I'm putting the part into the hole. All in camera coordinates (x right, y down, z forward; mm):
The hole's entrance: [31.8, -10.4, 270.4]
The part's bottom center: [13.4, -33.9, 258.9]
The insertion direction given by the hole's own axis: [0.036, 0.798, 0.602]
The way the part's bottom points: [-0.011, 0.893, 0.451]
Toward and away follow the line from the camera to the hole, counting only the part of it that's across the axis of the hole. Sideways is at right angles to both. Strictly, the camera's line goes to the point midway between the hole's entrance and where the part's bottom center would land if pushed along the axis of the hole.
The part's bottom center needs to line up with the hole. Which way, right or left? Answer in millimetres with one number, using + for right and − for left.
+17.8
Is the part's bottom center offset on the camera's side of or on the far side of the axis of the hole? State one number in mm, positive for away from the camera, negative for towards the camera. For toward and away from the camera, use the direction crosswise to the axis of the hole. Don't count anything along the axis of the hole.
+3.5
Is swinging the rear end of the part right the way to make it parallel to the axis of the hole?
no
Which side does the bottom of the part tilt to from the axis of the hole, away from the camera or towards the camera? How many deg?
towards, 10.4°
